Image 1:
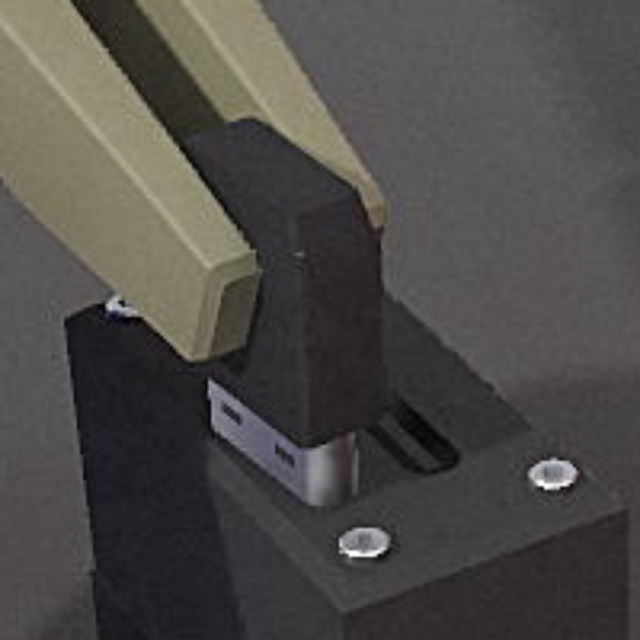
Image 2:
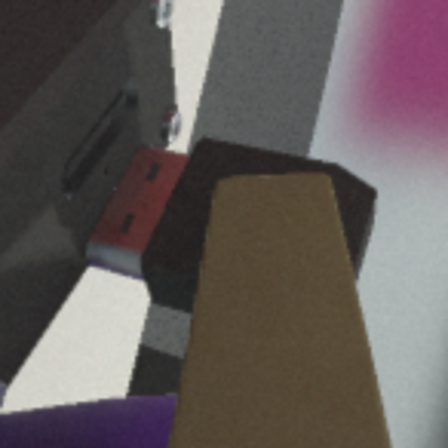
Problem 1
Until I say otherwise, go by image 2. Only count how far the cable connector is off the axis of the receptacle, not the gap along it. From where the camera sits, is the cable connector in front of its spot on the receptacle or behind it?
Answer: behind

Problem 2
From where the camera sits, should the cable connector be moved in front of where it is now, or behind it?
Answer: in front

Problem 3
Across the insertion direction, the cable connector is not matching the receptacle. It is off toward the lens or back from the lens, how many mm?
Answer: Back from the lens, 9.5 mm.

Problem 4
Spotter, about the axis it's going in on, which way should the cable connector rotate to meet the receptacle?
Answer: Clockwise

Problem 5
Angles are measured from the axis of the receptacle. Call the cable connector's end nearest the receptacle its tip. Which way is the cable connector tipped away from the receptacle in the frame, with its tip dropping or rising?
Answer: dropping

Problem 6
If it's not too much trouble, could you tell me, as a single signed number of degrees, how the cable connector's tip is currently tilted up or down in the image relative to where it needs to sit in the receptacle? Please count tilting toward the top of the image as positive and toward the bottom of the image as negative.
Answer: -2°

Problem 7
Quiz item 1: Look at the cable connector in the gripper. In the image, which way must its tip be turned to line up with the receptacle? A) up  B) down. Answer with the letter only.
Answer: A

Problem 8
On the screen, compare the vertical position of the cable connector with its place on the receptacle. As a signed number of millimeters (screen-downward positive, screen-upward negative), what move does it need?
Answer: -8.3 mm

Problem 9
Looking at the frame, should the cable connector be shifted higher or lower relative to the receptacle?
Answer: Higher
